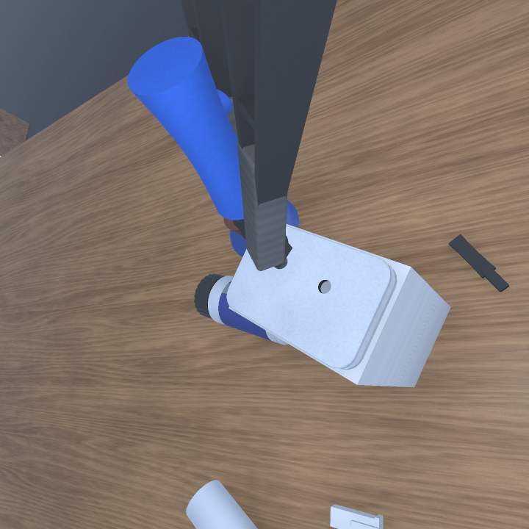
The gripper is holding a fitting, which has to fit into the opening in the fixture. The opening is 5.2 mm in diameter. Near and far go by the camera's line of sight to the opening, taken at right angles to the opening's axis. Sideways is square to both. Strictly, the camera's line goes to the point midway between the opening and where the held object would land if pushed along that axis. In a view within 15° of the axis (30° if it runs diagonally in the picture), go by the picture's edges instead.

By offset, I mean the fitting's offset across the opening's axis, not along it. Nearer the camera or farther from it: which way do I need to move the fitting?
Nearer the camera.

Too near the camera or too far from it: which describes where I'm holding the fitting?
Too far from it.

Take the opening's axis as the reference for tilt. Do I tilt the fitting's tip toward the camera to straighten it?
Yes.

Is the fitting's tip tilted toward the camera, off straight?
No.

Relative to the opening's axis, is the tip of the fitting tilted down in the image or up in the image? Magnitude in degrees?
Down, 16°

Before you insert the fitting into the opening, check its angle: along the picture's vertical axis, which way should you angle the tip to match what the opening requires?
Up

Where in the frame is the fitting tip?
(280, 262)

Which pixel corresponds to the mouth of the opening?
(324, 286)

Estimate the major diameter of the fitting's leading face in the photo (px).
16 px

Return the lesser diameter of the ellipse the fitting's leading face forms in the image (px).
13 px

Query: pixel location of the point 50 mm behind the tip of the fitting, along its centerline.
(211, 145)

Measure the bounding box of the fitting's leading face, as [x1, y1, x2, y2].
[272, 255, 287, 269]

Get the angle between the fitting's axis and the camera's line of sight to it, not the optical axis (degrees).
32°

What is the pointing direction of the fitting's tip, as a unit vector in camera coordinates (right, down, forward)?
[0.30, 0.45, 0.84]

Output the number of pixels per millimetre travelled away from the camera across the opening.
2.5

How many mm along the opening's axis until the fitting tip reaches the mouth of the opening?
30 mm

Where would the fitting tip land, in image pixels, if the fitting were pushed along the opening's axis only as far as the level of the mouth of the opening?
(323, 284)
